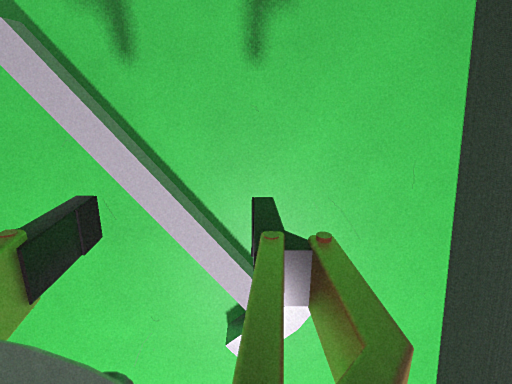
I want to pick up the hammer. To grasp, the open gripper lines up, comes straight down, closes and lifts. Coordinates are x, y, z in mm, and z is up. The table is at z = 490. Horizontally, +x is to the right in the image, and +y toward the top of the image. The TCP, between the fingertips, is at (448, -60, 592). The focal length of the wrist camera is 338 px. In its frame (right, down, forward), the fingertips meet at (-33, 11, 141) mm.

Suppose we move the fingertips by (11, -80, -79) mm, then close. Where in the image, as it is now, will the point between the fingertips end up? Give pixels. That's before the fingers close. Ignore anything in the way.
(224, 278)

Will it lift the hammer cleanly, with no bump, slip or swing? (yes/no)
no
